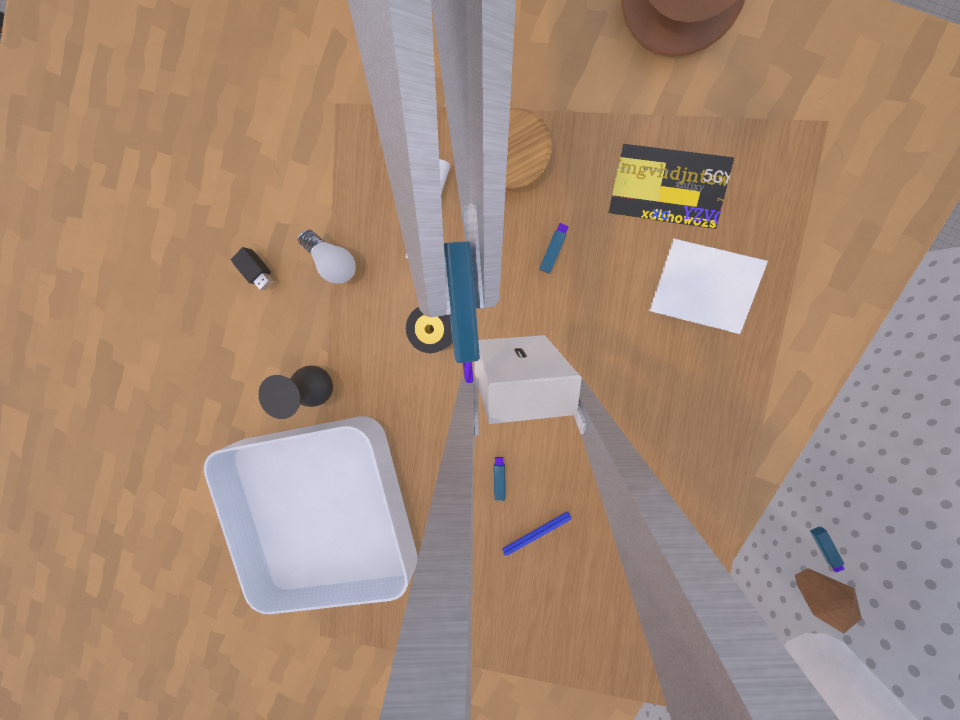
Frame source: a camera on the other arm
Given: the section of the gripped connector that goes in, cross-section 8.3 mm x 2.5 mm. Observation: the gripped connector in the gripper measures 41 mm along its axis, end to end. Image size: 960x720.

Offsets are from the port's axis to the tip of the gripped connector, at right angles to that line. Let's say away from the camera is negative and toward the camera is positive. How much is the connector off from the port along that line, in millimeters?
+27.7 mm

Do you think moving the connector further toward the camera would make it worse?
Yes

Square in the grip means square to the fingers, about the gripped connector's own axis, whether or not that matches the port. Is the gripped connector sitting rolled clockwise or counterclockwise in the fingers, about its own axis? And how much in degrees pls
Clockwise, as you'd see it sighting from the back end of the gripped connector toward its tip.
clockwise, 26°

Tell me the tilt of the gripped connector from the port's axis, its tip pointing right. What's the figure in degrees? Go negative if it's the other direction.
4

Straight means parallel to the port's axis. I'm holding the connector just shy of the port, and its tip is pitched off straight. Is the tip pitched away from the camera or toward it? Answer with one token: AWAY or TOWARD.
TOWARD

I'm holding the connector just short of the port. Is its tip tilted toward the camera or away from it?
Toward the camera.
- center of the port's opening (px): [520, 352]
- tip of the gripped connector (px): [468, 378]
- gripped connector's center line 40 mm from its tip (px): [456, 245]
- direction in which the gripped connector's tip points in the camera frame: [0.07, 0.95, 0.29]
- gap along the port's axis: 3.6 mm
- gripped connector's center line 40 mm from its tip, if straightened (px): [463, 246]
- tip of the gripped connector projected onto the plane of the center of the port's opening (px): [469, 388]
